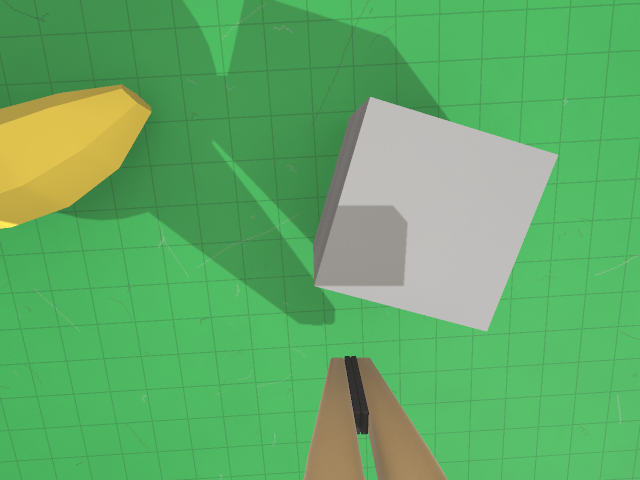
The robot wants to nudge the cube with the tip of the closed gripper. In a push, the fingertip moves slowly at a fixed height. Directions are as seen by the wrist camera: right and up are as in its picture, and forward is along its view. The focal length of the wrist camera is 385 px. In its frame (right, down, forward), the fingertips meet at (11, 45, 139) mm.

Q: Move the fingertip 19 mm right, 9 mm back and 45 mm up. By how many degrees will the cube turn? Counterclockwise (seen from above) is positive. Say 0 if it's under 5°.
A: 16
